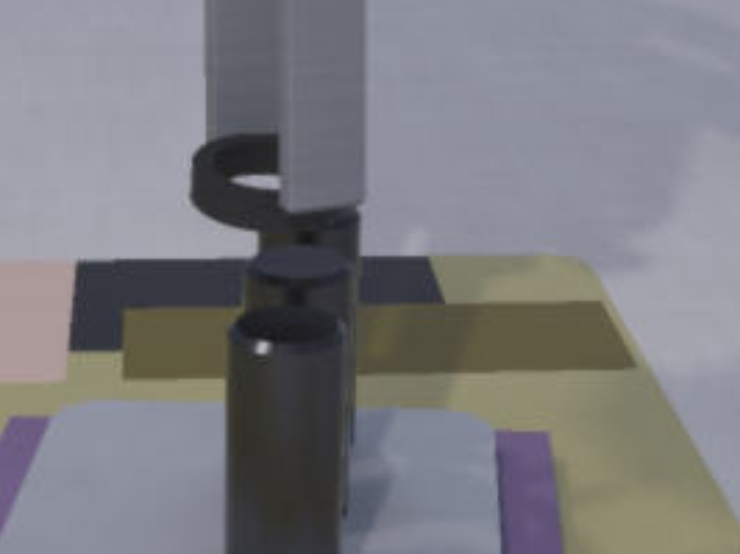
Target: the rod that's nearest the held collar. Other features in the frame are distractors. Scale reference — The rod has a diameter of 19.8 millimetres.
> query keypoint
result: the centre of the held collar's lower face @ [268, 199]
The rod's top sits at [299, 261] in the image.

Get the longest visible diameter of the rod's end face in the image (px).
96
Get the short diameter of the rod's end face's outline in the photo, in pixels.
33
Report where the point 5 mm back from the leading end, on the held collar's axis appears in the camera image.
[270, 173]
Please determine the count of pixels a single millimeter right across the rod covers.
5.7
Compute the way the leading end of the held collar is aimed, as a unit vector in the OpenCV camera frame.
[-0.10, 0.94, 0.33]
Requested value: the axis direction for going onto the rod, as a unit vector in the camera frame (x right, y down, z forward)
[-0.04, 0.97, 0.23]
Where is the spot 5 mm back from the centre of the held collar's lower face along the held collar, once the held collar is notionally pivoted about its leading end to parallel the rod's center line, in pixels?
[268, 172]
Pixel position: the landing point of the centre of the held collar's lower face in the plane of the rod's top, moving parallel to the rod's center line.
[267, 262]
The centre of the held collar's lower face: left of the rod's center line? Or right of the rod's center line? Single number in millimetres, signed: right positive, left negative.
-5.7
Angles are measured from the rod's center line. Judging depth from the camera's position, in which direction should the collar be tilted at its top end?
Away from the camera's position
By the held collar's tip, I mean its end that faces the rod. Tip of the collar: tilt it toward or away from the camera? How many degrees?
Toward, 6°
